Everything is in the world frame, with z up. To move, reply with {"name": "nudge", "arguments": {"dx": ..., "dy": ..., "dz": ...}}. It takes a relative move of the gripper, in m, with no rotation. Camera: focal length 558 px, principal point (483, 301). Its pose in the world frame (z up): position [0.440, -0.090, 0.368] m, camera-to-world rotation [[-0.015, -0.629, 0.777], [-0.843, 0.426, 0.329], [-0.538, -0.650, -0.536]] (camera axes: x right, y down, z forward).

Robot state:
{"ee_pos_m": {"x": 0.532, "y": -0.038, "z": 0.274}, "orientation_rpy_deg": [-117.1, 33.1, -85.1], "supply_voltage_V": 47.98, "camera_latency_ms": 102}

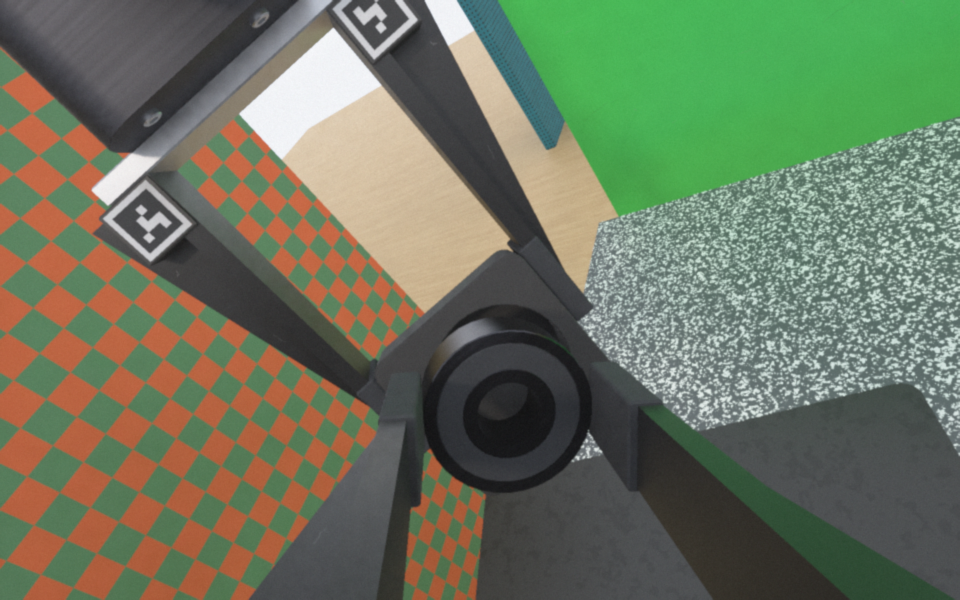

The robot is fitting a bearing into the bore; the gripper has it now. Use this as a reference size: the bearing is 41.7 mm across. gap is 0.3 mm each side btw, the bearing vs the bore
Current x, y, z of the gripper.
{"x": 0.532, "y": -0.038, "z": 0.274}
